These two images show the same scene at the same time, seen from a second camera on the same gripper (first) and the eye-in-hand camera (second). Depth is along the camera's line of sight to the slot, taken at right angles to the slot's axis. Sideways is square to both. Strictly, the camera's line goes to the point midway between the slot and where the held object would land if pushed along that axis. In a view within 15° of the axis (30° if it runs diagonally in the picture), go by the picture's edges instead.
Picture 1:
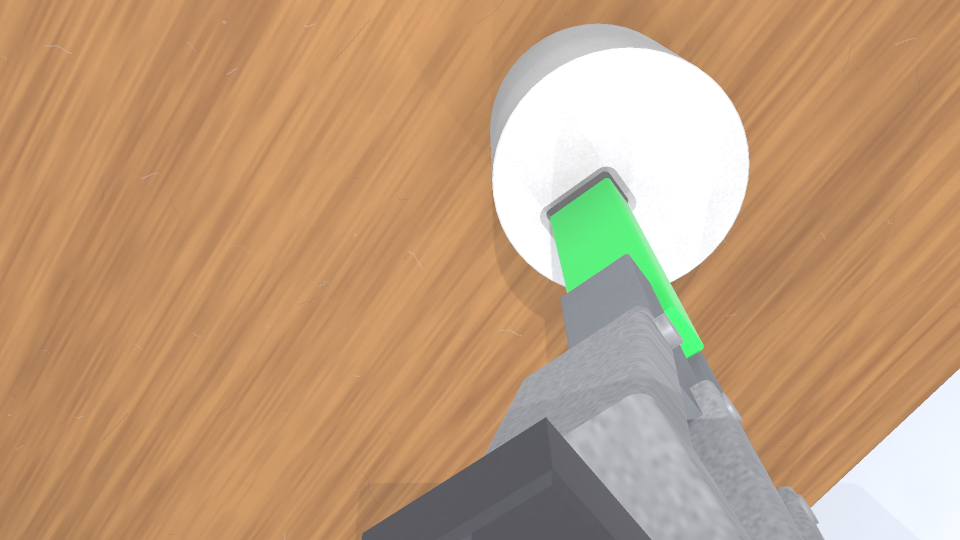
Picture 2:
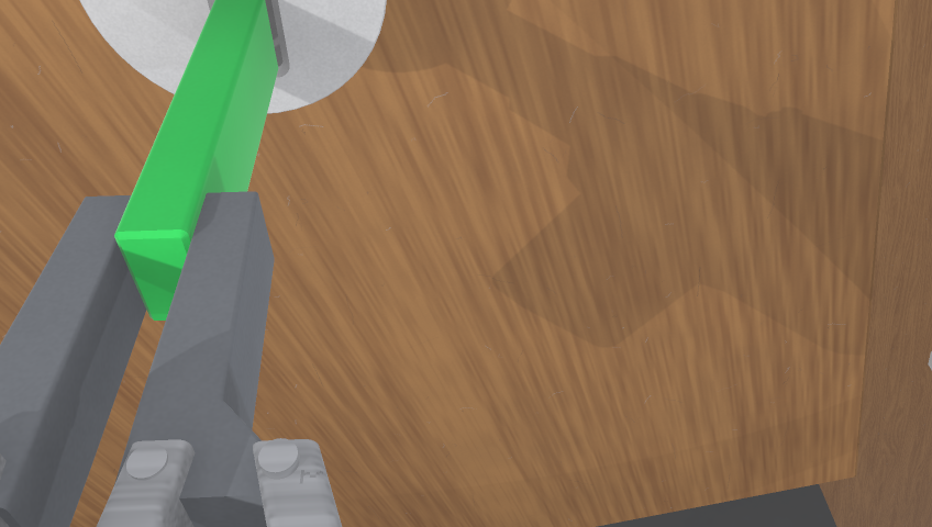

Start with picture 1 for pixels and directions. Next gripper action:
It's lined up and straight, so guide it straight in.
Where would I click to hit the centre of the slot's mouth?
(587, 210)
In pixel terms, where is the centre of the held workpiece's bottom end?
(588, 211)
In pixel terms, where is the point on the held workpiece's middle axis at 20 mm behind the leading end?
(597, 235)
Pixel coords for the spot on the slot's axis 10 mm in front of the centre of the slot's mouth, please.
(592, 221)
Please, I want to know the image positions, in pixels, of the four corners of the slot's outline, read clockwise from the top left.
(544, 215), (607, 170), (631, 204), (569, 247)
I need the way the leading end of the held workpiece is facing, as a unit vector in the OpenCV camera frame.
[0.00, -0.39, 0.92]
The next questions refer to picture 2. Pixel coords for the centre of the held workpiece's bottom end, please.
(248, 33)
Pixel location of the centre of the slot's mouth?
(249, 31)
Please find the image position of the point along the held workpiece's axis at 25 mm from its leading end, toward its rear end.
(231, 86)
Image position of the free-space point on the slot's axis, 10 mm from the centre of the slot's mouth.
(242, 50)
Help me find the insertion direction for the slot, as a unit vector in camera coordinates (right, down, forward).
[-0.05, -0.69, 0.72]
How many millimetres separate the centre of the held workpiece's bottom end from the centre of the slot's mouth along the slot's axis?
1.1 mm
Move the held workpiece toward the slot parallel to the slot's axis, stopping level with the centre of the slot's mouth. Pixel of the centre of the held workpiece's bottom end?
(249, 31)
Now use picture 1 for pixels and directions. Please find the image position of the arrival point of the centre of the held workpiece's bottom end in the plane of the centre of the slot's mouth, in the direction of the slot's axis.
(588, 210)
